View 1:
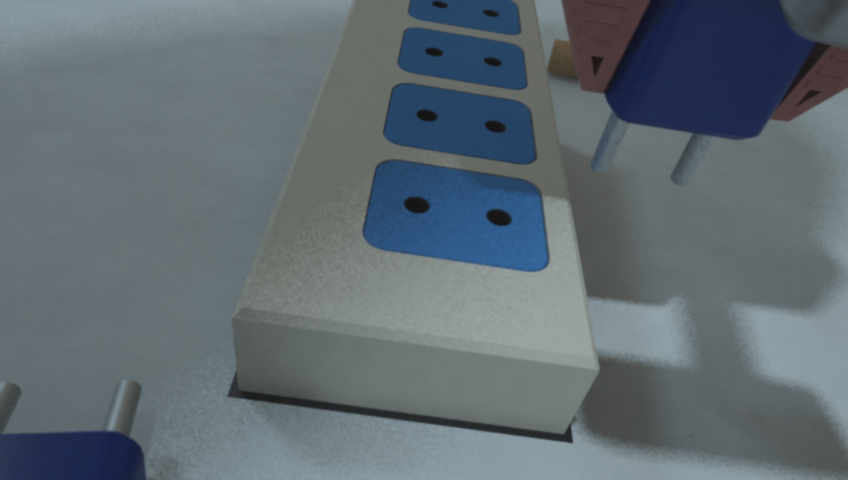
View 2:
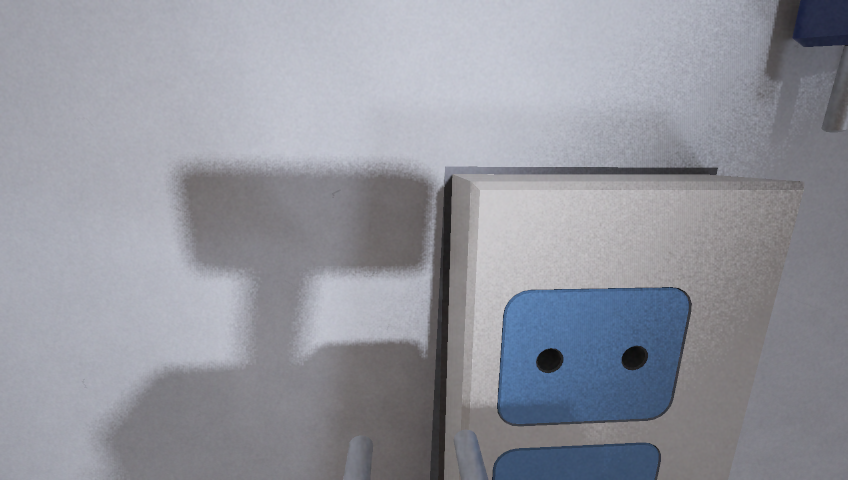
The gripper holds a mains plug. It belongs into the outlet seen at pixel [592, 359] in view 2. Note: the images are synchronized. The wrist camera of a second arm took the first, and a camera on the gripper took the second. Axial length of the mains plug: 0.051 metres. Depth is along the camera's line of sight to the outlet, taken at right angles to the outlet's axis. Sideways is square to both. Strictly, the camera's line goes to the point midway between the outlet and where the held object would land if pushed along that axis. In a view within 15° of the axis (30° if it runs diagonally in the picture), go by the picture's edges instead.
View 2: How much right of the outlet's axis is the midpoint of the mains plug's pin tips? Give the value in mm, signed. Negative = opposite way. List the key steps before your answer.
Tip at (413, 440), outlet at (592, 359)
Gap along the axis ≈ 11.9 mm
Pushed straight in, it lands at (410, 398)
Its miss has a component of 181.1 px left
Scale that way ≈ 4.64 px/mm
Offset = 181.1 / 4.64 = 39.0 mm
Answer: -39.0

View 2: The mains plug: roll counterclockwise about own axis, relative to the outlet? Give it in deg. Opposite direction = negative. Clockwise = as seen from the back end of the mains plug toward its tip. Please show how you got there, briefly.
Across its tip, its midline runs from (349, 444) to (476, 436)
Matched to the outlet, that would run from (349, 442) to (475, 438)
So it's rolled about 1° counterclockwise
Answer: 1
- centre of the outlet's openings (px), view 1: (458, 211)
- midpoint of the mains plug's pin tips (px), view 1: (638, 175)
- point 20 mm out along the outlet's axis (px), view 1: (475, 137)
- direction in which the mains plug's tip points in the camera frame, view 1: [-0.16, 0.73, 0.67]
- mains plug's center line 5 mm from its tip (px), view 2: (414, 462)
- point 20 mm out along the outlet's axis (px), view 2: (656, 426)
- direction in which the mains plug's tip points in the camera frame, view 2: [-0.05, -0.24, 0.97]
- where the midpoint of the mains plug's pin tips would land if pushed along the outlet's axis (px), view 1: (620, 214)
